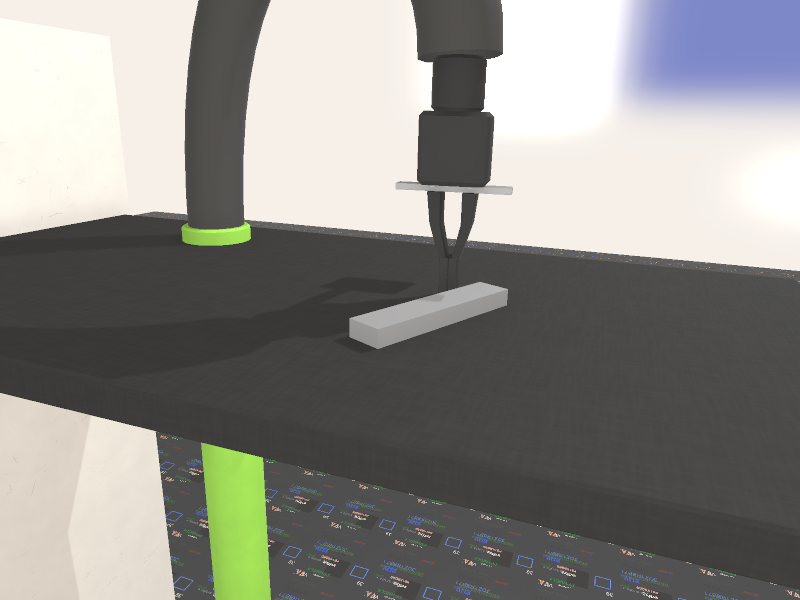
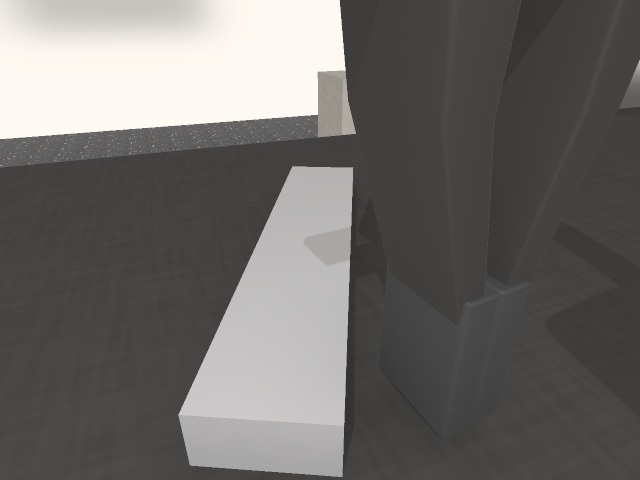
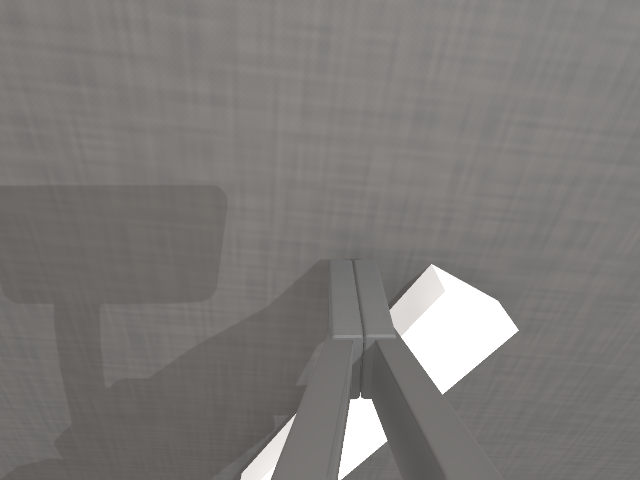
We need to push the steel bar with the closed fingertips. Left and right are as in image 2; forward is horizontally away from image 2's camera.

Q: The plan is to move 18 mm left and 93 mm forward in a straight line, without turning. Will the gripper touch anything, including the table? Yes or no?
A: Yes
